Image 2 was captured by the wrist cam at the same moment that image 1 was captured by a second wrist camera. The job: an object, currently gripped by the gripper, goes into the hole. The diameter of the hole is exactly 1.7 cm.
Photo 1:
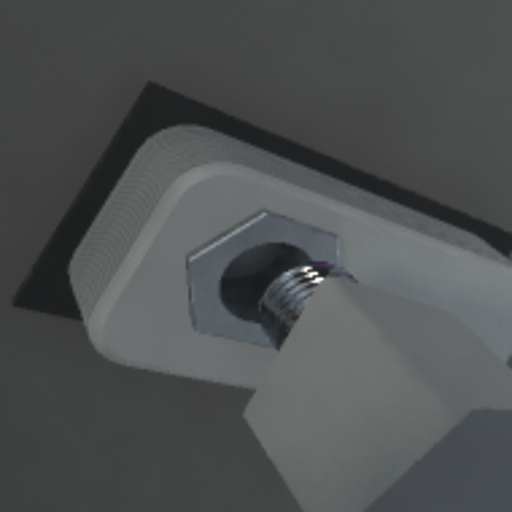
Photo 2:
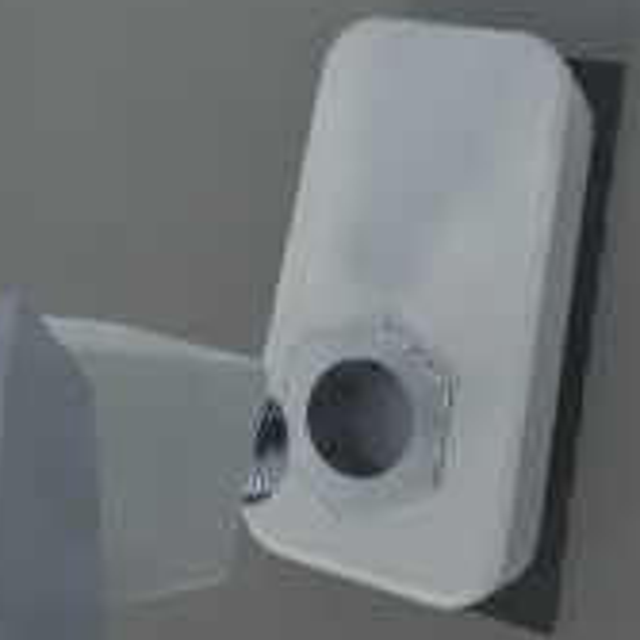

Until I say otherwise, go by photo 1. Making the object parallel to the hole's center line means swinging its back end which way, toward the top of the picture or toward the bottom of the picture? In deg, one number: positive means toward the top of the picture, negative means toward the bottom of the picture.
0
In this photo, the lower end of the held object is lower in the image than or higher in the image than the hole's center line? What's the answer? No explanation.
higher
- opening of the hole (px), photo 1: x=269, y=283
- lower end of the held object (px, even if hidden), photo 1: x=309, y=303
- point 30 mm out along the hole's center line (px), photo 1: x=319, y=348
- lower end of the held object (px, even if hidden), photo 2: x=238, y=442
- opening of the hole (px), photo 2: x=359, y=417
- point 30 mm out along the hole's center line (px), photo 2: x=290, y=415
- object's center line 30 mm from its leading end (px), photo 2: x=131, y=446
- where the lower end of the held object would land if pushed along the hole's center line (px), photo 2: x=311, y=440
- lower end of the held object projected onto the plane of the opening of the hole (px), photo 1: x=262, y=244
